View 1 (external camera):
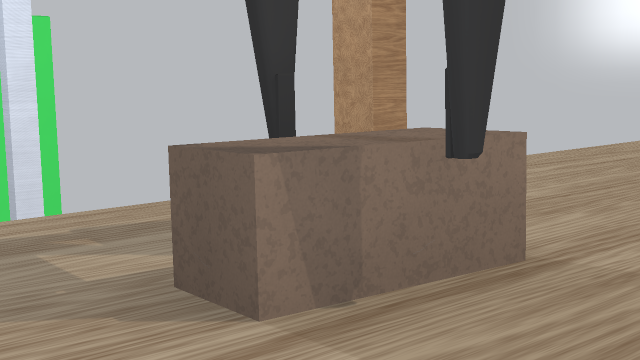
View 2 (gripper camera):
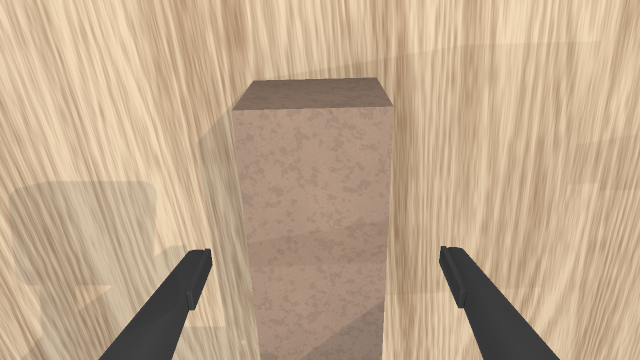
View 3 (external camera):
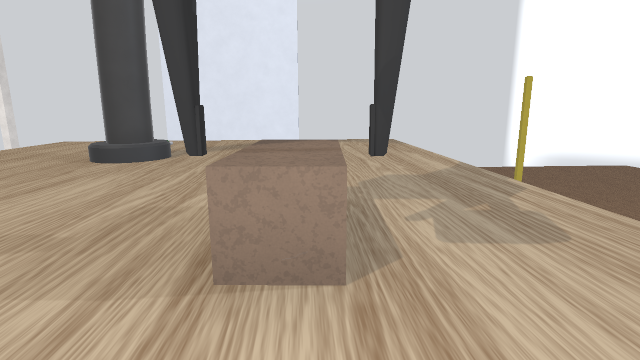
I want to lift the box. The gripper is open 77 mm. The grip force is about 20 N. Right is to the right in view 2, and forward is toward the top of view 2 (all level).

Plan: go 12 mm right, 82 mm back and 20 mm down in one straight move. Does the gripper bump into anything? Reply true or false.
false
